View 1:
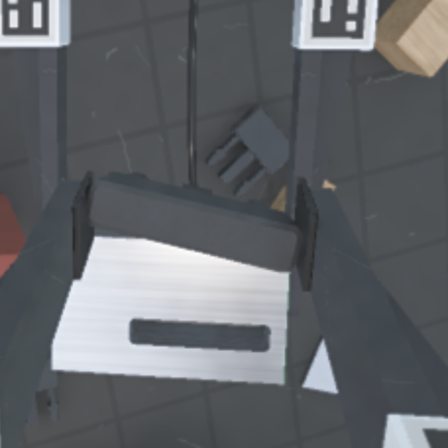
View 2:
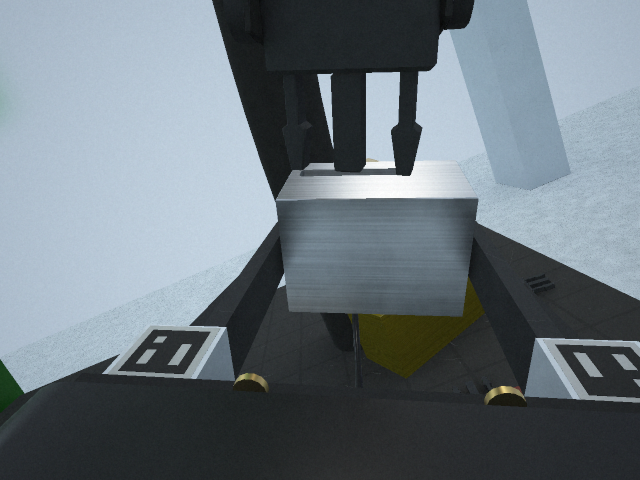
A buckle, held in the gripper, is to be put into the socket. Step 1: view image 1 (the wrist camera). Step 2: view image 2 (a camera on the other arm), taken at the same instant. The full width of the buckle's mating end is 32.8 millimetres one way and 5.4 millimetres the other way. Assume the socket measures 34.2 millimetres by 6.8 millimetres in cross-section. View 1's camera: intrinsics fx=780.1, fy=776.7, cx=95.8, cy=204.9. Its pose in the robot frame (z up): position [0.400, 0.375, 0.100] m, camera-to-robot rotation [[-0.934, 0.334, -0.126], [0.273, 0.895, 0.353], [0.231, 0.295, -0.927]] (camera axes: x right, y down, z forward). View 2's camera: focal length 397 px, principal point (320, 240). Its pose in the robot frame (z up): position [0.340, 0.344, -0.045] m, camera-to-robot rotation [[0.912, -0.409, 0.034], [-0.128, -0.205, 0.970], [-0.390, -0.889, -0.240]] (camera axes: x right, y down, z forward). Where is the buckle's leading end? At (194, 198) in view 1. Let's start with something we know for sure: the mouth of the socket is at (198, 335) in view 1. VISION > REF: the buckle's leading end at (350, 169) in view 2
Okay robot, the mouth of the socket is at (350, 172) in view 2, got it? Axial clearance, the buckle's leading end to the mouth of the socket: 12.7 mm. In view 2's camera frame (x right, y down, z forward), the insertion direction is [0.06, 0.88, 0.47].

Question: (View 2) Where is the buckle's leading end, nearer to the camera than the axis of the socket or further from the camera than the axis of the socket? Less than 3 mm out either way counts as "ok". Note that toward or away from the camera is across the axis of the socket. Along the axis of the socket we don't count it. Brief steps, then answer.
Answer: View 2: leading end at (350, 169), socket at (350, 172)
View 1: leading end at (194, 198), socket at (198, 335)
Let g be the gap along the axis, d the offset away from view 2's camera, and s the offset to the right in view 2
s ≈ 0.0 mm
In view 2 it looks 0.7 mm out along the axis: 0.95 g + 0.32 d = 0.7
In view 1 it looks -30.1 mm out along the axis: 0.29 g + 0.96 d + 0.03 s = -30.1
Solving: g = 12.6 mm, d = -35.2 mm
Answer: nearer
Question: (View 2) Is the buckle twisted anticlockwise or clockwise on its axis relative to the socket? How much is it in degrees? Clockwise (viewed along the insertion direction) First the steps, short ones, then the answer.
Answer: Across its leading end, its midline runs from (294, 166) to (411, 172)
Matched to the socket, that would run from (291, 170) to (412, 168)
So it's rolled about 12° clockwise
Answer: 12° clockwise
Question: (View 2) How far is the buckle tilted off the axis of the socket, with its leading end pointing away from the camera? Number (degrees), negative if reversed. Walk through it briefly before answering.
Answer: If it were straight, the buckle would be seen about 72° from end-on
It's seen about 72° from end-on
Its tail end leans 72 - 72 = 0°
Answer: 0
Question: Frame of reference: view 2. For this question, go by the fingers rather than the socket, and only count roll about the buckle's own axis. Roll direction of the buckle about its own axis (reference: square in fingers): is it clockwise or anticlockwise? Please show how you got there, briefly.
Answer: Across its leading end, its midline runs from (294, 166) to (411, 172)
Square in the fingers, that would run from (291, 170) to (412, 168)
So it's rolled about 12° clockwise
Answer: clockwise
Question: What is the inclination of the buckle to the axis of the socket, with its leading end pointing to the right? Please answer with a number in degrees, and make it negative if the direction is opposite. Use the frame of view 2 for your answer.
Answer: 0
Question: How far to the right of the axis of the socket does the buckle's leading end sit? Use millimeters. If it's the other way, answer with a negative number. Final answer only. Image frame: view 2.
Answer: 0.0
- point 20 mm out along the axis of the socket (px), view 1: (198, 361)
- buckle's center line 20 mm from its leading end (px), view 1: (193, 210)
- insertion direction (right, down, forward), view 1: [0.13, -0.13, 0.98]
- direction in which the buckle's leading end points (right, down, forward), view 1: [0.14, -0.13, 0.98]
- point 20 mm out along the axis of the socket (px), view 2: (348, 110)
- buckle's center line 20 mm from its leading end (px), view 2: (348, 81)
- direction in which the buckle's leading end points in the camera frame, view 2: [0.06, 0.88, 0.47]
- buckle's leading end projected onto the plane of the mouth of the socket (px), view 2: (351, 216)
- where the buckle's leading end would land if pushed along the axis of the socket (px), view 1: (195, 191)
